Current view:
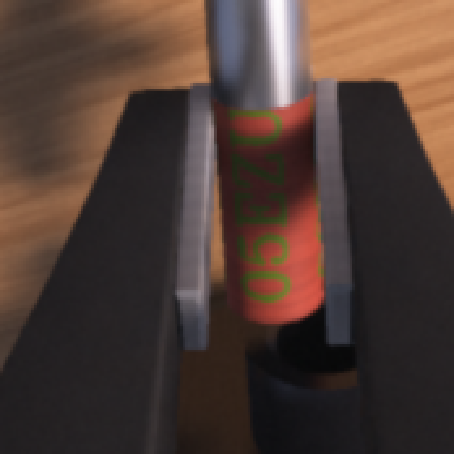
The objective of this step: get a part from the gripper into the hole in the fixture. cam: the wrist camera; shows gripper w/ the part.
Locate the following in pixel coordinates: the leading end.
[275, 300]
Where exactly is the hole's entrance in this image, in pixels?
[325, 332]
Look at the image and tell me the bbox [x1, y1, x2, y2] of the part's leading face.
[229, 277, 321, 324]
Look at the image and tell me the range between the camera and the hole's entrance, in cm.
14.7 cm
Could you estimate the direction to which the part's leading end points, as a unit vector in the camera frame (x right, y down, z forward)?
[0.06, 0.92, 0.39]
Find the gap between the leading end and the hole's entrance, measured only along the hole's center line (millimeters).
5.1 mm
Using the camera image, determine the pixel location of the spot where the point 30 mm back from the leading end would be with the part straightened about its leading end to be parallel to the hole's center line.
[261, 59]
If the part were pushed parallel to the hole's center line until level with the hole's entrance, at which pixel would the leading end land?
[277, 336]
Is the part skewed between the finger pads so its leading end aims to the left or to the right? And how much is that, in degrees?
Right, 1 deg
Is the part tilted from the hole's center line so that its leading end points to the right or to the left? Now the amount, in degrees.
Right, 1 deg
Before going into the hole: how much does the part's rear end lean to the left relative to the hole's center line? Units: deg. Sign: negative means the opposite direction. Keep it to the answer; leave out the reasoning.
1
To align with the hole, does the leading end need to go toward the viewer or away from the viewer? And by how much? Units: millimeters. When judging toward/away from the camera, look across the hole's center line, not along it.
Away, 0.3 mm
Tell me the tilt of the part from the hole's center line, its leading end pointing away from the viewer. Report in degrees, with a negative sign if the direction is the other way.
-9
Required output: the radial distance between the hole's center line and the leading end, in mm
5.4 mm
